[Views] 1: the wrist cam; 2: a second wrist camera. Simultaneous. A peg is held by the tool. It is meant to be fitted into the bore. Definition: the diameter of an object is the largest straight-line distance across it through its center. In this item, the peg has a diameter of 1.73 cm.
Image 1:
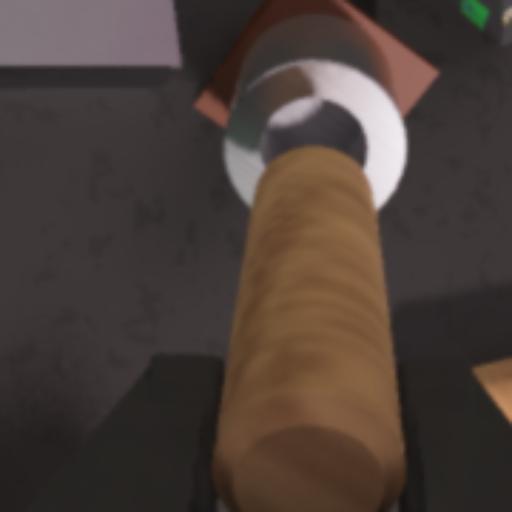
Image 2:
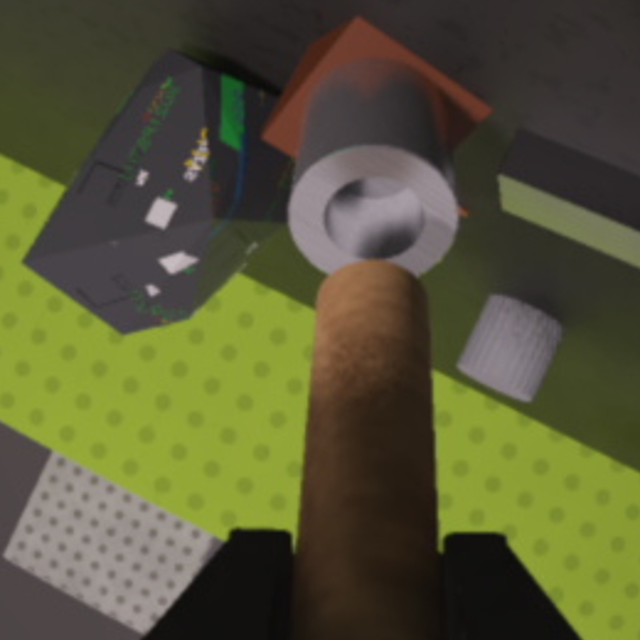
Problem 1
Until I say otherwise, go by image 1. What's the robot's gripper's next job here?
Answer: It's lined up and straight, so push it straight in.
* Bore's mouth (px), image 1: (314, 150)
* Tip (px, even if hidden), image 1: (313, 198)
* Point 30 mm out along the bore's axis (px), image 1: (313, 223)
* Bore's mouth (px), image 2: (374, 220)
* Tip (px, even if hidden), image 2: (372, 296)
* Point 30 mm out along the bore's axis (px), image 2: (372, 335)
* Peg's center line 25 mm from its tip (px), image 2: (370, 412)
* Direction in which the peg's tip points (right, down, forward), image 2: [0.03, -0.67, 0.74]
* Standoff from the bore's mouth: 20.9 mm
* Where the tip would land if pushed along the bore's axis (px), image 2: (374, 220)
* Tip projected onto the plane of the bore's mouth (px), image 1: (314, 150)
